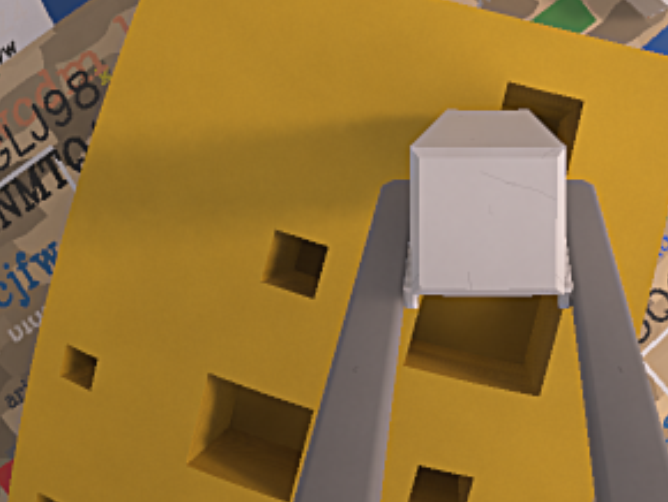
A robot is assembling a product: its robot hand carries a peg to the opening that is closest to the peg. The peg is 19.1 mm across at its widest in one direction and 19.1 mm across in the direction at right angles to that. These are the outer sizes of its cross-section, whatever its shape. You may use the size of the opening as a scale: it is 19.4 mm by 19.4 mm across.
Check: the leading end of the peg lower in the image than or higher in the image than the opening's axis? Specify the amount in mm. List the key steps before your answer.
Tip at [487, 149], opening at [537, 129]
Gap along the axis ≈ 2.2 mm
Pushed straight in, it lands at [487, 150]
Its miss has a component of 21.2 px toward the bottom of the picture
Scale that way ≈ 4.09 px/mm
Offset = 21.2 / 4.09 = 5.2 mm
So: Lower, 5.2 mm

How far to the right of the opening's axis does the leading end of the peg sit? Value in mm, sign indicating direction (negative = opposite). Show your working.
Tip at [487, 149], opening at [537, 129]
Gap along the axis ≈ 2.2 mm
Pushed straight in, it lands at [487, 150]
Its miss has a component of 49.9 px to the left
Scale that way ≈ 4.14 px/mm
Offset = 49.9 / 4.14 = 12.1 mm
So: -12.1

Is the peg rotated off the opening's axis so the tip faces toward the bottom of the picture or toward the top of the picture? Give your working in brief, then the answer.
Tip at [487, 149]
50 mm back along its center line: [487, 182]
If it were straight, that would be at [503, 123]
The difference has a component of 57.9 px toward the bottom of the picture
At about 5.85 px/mm, that's 57.9 / 5.85 = 9.9 mm
Its back end leans asin(9.9 / 50) = 11° that way, so its tip points toward the top of the picture
So: Up

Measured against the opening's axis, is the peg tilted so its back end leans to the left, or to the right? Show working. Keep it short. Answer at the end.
Tip at [487, 149]
50 mm back along its center line: [487, 182]
If it were straight, that would be at [503, 123]
The difference has a component of 15.6 px to the left
At about 5.94 px/mm, that's 15.6 / 5.94 = 2.6 mm
Its back end leans asin(2.6 / 50) = 3° that way, so its tip points to the right
So: Left

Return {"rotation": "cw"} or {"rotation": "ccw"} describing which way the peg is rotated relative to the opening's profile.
{"rotation": "ccw"}

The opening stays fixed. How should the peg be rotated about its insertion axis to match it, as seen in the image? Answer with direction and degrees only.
clockwise 15 degrees
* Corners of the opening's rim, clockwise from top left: [508, 81], [584, 100], [566, 176], [488, 157]
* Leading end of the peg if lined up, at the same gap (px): [538, 128]
